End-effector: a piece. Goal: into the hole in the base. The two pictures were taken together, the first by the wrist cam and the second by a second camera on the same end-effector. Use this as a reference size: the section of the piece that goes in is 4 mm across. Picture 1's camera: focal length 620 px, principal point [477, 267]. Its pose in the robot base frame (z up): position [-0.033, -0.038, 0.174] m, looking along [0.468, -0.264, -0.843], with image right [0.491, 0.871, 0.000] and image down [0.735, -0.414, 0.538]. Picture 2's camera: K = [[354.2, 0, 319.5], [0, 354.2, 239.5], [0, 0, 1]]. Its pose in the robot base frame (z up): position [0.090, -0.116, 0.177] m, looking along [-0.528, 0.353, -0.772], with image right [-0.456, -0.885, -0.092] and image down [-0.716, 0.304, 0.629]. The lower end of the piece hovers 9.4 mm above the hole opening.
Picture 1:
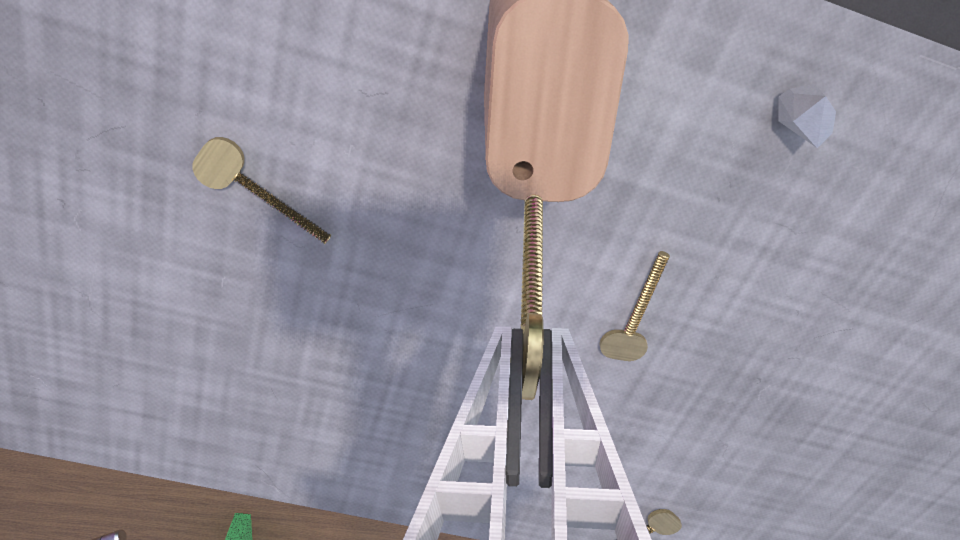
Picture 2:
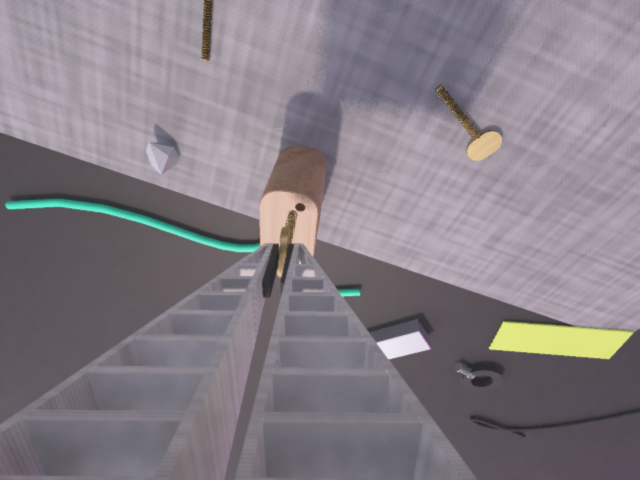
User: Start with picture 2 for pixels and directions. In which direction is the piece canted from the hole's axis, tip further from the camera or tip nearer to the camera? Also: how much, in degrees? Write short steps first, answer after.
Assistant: If it were straight, the piece would be seen about 36° from end-on
It's seen about 19° from end-on
Its rear end leans 36 - 19 = 17° nearer to the camera, so its tip points further from the camera
=> Further, 17 degrees
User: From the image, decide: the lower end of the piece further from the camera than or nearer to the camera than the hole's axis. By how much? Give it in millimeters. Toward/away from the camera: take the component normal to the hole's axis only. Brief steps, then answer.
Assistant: Picture 2: tip at [292, 214], hole at [300, 207]
Picture 1: tip at [533, 200], hole at [523, 170]
Let g be the gap along the axis, d the offset away from picture 2's camera, and s the offset to the right in picture 2
s ≈ -2.3 mm
In picture 2 it looks 3.5 mm out along the axis: 0.57 g + 0.82 d + 0.01 s = 3.5
In picture 1 it looks 6.5 mm out along the axis: 0.41 g - 0.85 d - 0.34 s = 6.5
Solving: g = 9.4 mm, d = -2.2 mm
=> Nearer, 2.2 mm
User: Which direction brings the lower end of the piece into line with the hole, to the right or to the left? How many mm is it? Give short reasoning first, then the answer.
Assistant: Tip at [292, 214], hole at [300, 207]
Gap along the axis ≈ 9.4 mm
Pushed straight in, it lands at [296, 202]
Its miss has a component of 5.2 px to the left
Scale that way ≈ 2.25 px/mm
Offset = 5.2 / 2.25 = 2.3 mm
=> Right, 2.3 mm
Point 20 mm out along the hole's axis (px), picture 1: [529, 212]
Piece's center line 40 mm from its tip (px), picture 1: [530, 362]
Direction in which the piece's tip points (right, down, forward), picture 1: [0.07, -0.76, 0.65]
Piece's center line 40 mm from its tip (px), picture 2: [283, 254]
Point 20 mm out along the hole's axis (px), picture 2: [293, 235]
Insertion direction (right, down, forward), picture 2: [0.09, -0.63, 0.77]
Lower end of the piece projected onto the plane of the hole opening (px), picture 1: [530, 181]
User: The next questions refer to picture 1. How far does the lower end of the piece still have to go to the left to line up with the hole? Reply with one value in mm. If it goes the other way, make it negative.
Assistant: +1.3
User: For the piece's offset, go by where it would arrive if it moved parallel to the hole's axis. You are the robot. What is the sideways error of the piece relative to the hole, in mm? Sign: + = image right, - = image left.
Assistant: +1.3 mm
